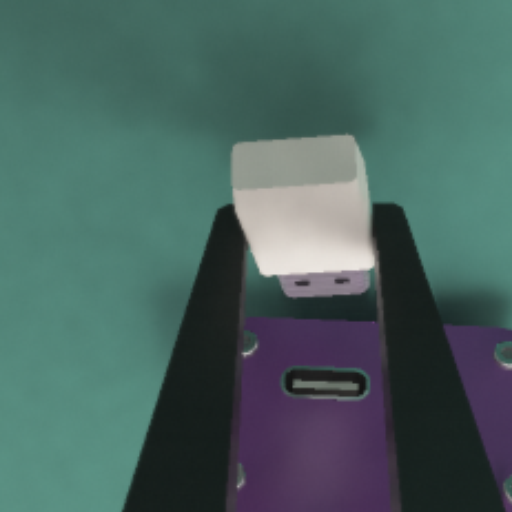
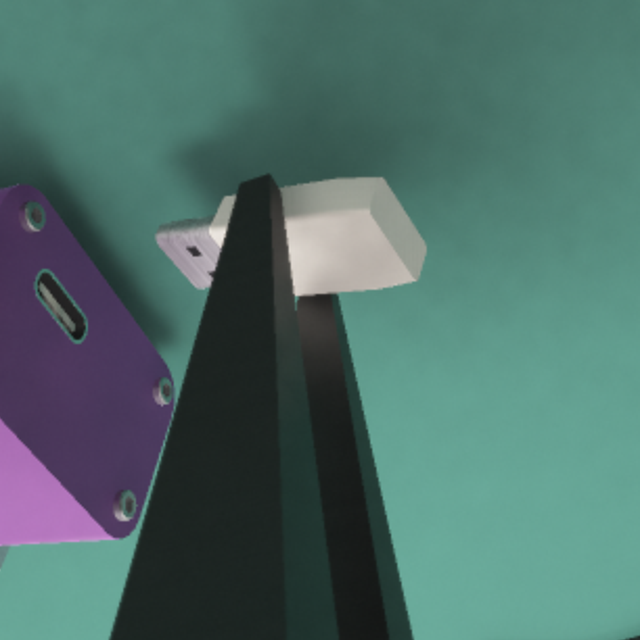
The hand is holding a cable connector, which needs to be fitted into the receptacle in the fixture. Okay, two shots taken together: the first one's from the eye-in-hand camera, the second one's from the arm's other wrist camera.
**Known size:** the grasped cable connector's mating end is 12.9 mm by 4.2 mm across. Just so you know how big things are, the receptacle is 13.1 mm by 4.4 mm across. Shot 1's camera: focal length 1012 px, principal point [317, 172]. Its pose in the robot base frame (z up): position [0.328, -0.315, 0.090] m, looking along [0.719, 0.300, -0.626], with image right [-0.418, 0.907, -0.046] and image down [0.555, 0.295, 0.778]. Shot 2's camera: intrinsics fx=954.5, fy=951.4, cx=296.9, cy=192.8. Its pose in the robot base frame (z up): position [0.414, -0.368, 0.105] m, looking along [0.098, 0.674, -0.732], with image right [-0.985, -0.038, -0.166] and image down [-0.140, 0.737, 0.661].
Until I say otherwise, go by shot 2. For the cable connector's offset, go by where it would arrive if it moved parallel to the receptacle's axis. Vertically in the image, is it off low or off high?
High

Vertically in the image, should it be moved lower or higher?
Lower

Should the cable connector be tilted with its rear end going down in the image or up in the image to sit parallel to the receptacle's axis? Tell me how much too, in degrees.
Up, 3°

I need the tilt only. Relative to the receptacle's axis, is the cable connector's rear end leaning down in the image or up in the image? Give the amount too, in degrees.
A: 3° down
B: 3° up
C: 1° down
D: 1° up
A

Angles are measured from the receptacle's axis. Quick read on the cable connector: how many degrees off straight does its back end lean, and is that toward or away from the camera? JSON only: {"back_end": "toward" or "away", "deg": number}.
{"back_end": "toward", "deg": 12}

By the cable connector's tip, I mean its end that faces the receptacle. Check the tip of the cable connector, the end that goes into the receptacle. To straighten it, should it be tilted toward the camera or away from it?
Toward the camera

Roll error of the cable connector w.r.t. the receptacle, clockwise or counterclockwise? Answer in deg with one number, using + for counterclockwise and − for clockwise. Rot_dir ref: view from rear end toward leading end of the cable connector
3

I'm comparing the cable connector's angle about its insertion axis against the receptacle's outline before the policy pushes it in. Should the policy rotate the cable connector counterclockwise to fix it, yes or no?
No.

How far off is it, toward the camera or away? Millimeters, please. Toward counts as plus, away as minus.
-4.4 mm
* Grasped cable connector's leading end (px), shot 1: [325, 283]
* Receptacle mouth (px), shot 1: [325, 382]
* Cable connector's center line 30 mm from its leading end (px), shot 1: [301, 190]
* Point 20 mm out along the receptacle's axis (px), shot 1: [327, 318]
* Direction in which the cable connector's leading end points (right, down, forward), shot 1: [0.11, 0.47, 0.87]
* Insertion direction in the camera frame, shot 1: [0.00, 0.63, 0.78]
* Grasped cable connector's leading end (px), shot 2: [181, 256]
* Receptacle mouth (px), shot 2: [61, 306]
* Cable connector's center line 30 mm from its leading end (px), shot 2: [351, 235]
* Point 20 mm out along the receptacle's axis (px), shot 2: [174, 288]
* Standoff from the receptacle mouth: 19.4 mm
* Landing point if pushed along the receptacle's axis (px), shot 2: [74, 275]
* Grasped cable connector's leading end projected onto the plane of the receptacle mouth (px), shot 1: [324, 347]
